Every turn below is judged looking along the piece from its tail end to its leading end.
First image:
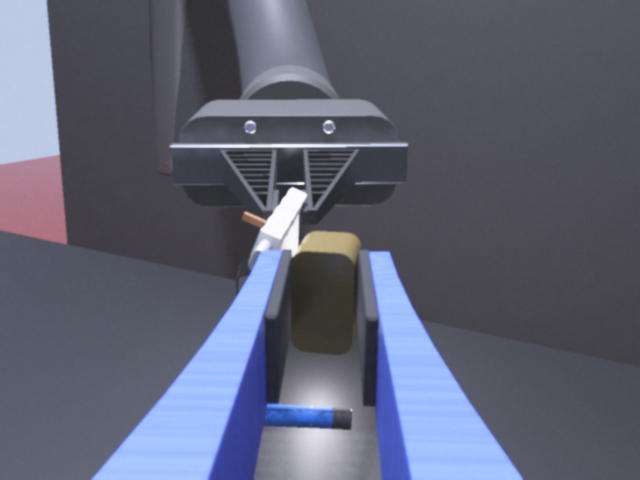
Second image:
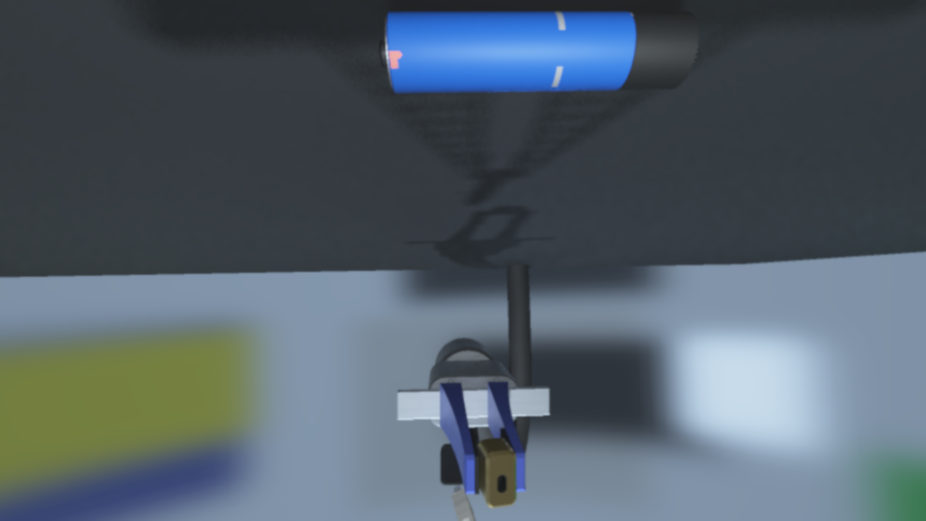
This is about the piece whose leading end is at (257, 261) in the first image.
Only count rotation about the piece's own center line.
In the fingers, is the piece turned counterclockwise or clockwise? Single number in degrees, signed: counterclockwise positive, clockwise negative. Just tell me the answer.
+22
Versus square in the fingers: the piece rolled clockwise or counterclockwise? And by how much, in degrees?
counterclockwise, 22 degrees
